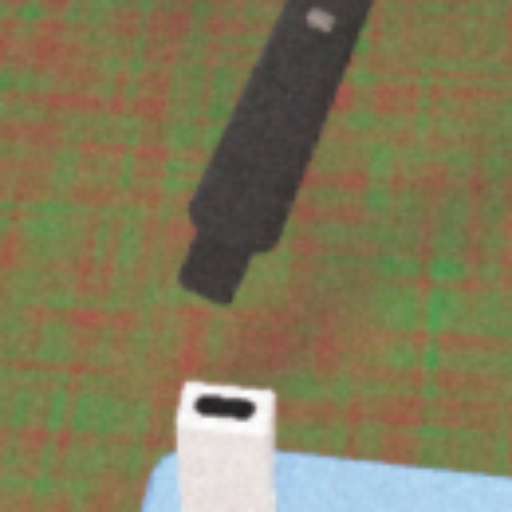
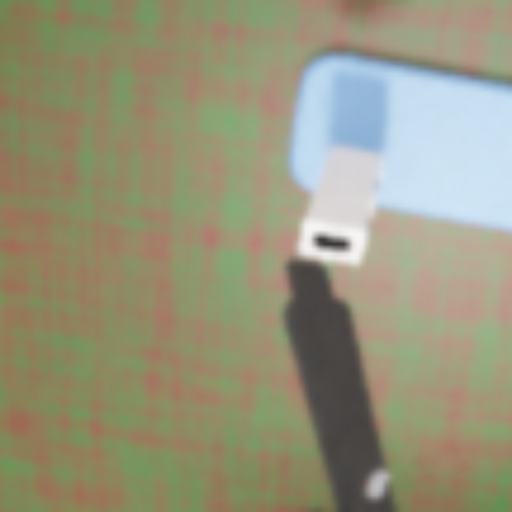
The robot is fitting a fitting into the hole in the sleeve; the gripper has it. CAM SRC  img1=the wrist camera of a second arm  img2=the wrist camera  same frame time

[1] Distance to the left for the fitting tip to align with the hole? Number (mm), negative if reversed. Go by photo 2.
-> -3.1

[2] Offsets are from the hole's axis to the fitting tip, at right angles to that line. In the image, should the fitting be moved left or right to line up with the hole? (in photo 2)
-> Right

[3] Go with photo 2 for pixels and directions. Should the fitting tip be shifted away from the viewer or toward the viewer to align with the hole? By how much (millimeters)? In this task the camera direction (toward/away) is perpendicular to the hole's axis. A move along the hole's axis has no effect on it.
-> 3.4 mm away

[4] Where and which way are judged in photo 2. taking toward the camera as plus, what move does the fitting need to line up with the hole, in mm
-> -3.4 mm

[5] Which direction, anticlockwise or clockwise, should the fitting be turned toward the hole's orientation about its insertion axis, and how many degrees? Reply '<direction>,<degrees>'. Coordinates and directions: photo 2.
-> anticlockwise,10

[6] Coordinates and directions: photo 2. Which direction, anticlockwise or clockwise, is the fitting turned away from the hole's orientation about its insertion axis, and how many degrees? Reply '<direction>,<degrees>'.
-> clockwise,10

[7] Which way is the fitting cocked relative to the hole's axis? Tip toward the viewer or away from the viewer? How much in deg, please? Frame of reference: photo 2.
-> 1° toward

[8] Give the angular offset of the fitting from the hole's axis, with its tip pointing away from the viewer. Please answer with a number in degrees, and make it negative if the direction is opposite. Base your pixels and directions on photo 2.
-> -1
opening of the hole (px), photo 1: (225, 407)
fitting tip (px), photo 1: (205, 287)
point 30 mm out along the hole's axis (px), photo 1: (219, 241)
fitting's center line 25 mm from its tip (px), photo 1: (260, 160)
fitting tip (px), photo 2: (306, 267)
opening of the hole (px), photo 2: (332, 243)
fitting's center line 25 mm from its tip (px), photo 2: (327, 356)
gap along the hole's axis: 17.5 mm
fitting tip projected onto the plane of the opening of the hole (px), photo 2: (320, 222)
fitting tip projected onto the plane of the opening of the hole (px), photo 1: (209, 381)
